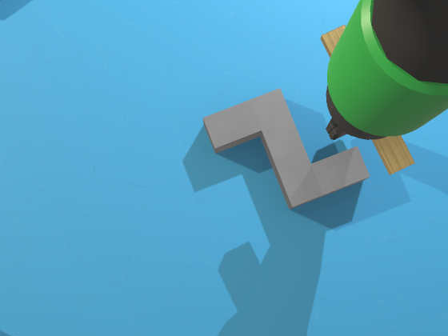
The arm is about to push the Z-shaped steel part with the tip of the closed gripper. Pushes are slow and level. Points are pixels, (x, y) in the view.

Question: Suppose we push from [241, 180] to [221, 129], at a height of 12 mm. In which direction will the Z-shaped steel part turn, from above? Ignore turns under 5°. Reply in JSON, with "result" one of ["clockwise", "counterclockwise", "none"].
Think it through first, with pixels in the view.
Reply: In the view, it goes mostly up.
The center of mass is at [284, 149].
The push's line passes left of the center of mass.
Pushing up, left of the center of mass, turns it clockwise.
Answer: {"result": "clockwise"}
